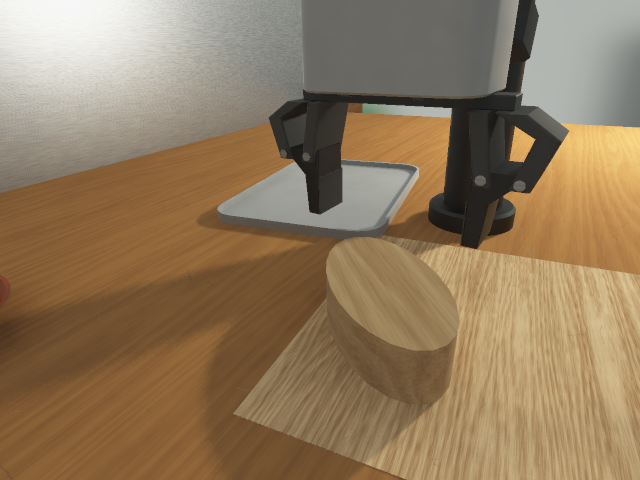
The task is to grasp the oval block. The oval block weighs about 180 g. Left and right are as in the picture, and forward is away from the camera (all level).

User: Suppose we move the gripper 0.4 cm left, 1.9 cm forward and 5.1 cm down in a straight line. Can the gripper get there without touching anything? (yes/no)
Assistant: yes
